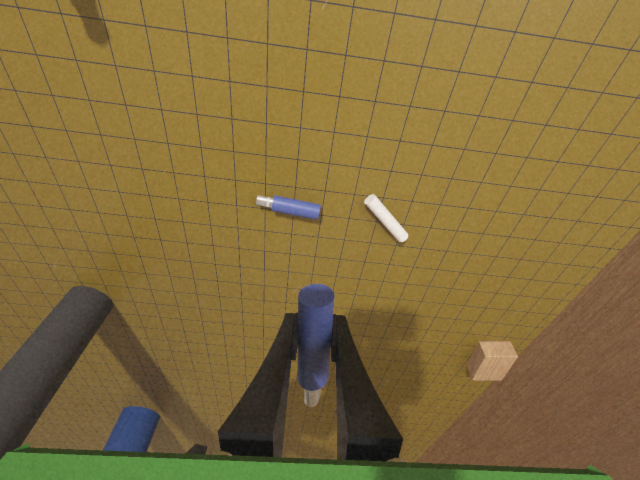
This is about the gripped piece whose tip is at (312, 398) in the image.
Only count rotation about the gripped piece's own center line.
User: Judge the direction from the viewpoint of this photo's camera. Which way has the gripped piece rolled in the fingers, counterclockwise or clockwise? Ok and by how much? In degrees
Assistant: clockwise, 16 deg

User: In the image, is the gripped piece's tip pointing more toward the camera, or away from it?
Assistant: away
